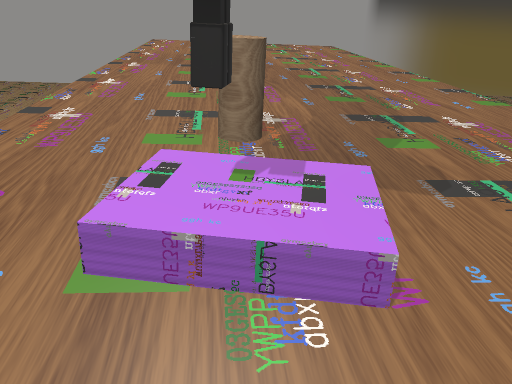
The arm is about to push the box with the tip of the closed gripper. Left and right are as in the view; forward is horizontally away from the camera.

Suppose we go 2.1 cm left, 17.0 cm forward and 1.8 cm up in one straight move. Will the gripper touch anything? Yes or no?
No
